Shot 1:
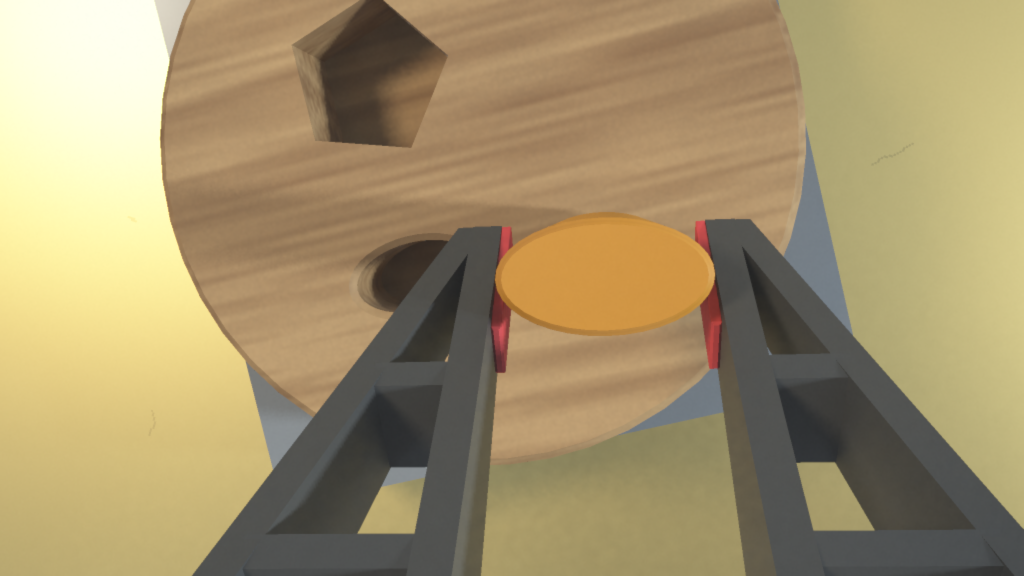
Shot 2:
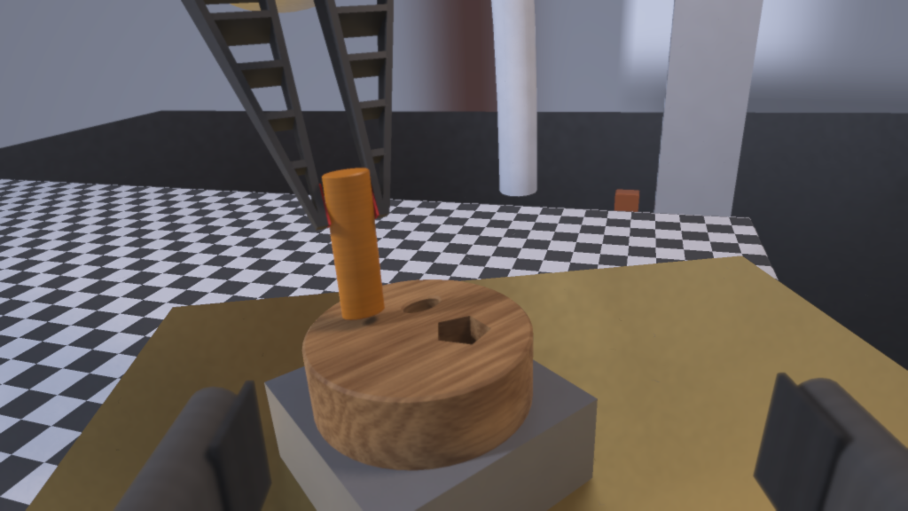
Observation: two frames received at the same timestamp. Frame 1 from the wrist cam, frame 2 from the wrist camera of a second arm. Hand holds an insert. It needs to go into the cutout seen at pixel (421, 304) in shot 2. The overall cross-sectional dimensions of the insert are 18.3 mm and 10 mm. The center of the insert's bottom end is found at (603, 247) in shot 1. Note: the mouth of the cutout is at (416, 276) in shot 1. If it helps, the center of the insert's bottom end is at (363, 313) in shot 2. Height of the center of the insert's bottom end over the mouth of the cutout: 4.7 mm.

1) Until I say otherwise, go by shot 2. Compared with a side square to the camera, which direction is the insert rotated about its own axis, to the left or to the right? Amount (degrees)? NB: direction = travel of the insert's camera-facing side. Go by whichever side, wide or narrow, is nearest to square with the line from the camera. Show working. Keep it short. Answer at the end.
Across its tip, its midline runs from (344, 318) to (382, 308)
Square to the camera, that would run from (343, 316) to (383, 310)
So it's rolled about 13° to the right
Answer: Right, 13°
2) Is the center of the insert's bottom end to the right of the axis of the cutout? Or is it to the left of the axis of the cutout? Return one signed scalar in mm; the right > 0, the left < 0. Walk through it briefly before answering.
Tip at (363, 313), cutout at (421, 304)
Gap along the axis ≈ 4.7 mm
Pushed straight in, it lands at (365, 322)
Its miss has a component of 57.8 px to the left
Scale that way ≈ 2.3 px/mm
Offset = 57.8 / 2.3 = 25.1 mm
Answer: -25.1
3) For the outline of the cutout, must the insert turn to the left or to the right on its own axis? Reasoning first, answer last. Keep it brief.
Across its tip, its midline runs from (344, 318) to (382, 308)
Matched to the cutout, that would run from (345, 319) to (381, 306)
So it's rolled about 12° to the left
Answer: Right
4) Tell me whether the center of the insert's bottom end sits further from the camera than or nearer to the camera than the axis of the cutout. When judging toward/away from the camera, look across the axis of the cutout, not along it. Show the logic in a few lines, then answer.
Tip at (363, 313), cutout at (421, 304)
Gap along the axis ≈ 4.7 mm
Pushed straight in, it lands at (365, 322)
Its miss has a component of 12.5 px nearer to the camera
Scale that way ≈ 1.1 px/mm
Offset = 12.5 / 1.1 = 11.4 mm
Answer: Nearer
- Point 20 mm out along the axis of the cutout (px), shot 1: (389, 286)
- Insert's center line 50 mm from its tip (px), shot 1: (603, 269)
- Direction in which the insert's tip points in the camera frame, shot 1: [0.08, -0.08, 0.99]
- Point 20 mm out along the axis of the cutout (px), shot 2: (418, 263)
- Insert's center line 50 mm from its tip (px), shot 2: (349, 200)
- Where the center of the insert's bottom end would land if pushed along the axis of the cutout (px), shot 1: (603, 246)
